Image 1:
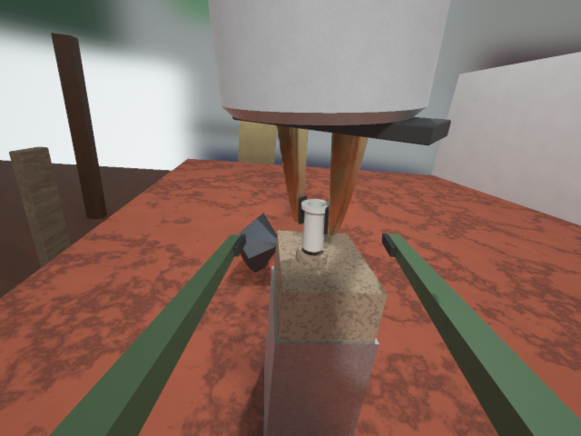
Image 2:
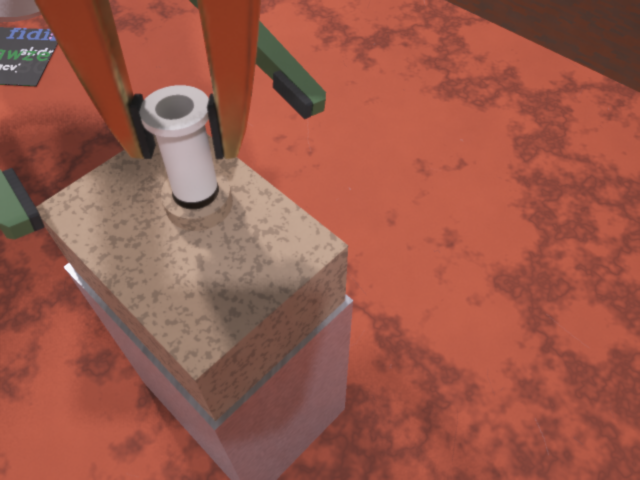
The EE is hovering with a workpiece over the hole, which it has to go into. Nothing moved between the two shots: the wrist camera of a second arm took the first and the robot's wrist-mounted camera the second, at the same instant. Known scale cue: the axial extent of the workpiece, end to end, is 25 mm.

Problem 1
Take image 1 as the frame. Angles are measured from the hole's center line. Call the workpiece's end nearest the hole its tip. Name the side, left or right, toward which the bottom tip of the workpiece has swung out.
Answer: right
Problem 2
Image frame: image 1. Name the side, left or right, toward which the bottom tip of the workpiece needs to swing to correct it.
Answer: left
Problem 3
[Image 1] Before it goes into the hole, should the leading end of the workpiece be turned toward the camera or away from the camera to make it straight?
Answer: toward
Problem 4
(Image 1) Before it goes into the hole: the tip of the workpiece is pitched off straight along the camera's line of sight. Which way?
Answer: Away from the lens
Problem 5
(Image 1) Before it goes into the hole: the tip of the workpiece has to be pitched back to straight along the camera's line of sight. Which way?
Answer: Toward the lens
